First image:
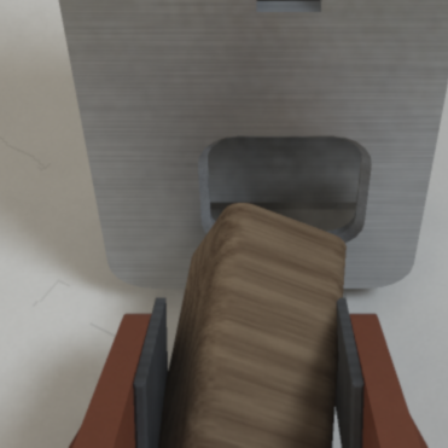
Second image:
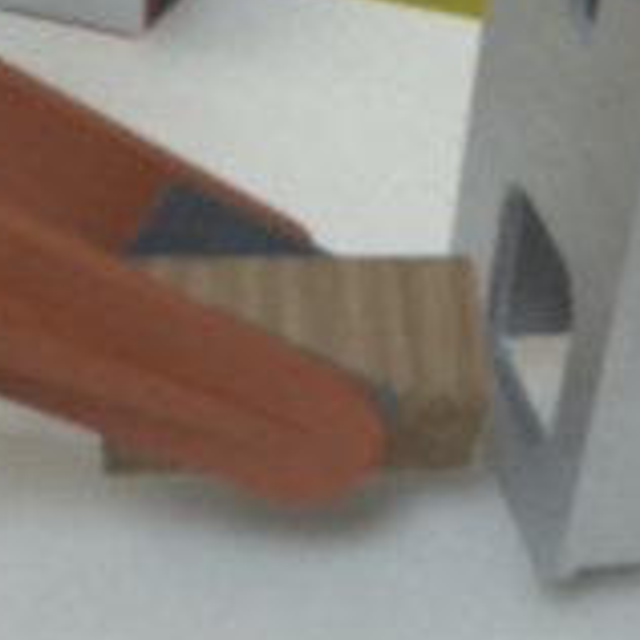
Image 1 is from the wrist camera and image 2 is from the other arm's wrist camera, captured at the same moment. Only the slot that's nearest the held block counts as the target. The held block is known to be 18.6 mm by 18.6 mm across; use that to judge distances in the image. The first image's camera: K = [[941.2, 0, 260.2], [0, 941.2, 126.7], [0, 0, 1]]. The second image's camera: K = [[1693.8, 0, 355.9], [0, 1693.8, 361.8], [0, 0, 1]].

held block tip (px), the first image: [267, 252]
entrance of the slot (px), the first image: [283, 195]
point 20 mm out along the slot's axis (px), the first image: [286, 313]
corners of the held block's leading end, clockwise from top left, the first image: [232, 195], [354, 241], [297, 303], [185, 263]
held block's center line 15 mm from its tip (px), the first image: [254, 343]
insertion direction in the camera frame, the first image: [0.00, -0.70, 0.71]
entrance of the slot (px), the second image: [525, 317]
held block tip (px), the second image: [468, 363]
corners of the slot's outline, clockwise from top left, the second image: [510, 176], [574, 290], [540, 461], [483, 340]
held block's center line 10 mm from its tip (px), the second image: [376, 364]
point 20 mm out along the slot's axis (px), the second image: [339, 327]
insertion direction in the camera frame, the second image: [0.97, -0.06, 0.22]
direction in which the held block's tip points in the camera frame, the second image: [0.99, -0.01, 0.11]
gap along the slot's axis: 5 mm
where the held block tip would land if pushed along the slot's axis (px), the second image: [508, 360]
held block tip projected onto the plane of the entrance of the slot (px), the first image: [267, 228]
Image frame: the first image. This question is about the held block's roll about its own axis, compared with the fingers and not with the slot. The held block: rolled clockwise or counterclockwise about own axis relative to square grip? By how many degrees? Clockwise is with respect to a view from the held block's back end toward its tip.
24° clockwise
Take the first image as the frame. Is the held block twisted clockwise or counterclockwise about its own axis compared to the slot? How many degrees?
24° clockwise
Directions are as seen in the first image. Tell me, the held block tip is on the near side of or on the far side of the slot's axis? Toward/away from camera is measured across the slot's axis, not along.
far side
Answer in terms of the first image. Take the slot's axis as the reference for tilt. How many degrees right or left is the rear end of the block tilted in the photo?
7° left.
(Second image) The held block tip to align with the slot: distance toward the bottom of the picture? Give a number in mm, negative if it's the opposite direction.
-5
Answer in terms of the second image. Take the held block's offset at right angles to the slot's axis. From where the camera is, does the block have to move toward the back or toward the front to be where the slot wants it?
front
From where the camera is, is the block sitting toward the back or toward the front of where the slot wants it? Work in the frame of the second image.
back
